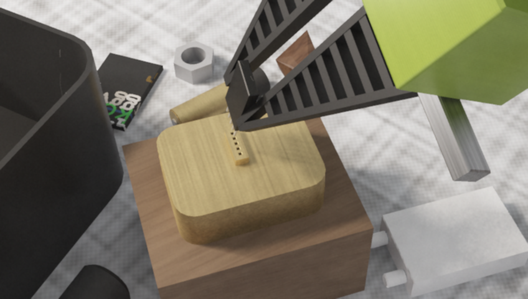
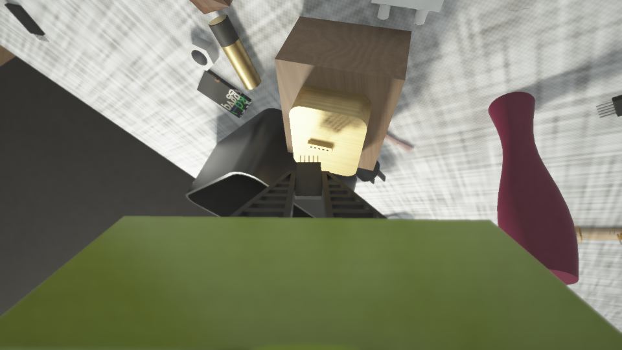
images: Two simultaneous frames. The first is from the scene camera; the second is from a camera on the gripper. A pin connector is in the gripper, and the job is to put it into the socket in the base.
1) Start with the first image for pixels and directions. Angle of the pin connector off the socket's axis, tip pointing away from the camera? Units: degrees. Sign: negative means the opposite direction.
13.2

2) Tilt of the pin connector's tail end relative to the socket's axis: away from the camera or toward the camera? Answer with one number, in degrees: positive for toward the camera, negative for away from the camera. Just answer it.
13.2

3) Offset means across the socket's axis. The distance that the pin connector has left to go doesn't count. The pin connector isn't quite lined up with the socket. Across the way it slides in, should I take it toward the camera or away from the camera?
toward

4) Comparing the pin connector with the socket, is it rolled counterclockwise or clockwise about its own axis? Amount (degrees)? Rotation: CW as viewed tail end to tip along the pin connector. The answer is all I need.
0.0 deg

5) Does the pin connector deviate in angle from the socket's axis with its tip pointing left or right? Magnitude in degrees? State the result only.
Left, 13.1 deg

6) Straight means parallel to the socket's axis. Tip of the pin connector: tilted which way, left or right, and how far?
13.1° to the left

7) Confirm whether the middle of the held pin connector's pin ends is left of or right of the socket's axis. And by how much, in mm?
Left, 1.3 mm

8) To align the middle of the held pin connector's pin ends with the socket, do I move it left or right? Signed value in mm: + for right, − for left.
1.3
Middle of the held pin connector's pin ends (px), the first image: (230, 123)
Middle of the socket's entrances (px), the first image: (236, 143)
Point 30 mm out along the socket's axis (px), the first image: (231, 85)
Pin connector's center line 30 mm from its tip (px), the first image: (247, 79)
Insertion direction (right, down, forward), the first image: [0.02, 0.64, 0.77]
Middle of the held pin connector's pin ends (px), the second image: (309, 155)
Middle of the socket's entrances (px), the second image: (319, 148)
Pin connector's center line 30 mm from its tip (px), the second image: (308, 196)
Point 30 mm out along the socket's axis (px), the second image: (305, 190)
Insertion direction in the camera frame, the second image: [0.27, -0.81, 0.51]
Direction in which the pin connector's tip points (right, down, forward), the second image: [0.00, -0.74, 0.67]
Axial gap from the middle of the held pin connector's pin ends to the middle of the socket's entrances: 6.4 mm
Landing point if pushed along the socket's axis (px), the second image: (312, 147)
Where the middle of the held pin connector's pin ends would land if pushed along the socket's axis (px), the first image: (231, 134)

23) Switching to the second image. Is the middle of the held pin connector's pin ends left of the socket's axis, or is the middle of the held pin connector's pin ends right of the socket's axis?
Left

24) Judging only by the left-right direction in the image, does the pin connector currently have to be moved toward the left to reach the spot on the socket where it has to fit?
No
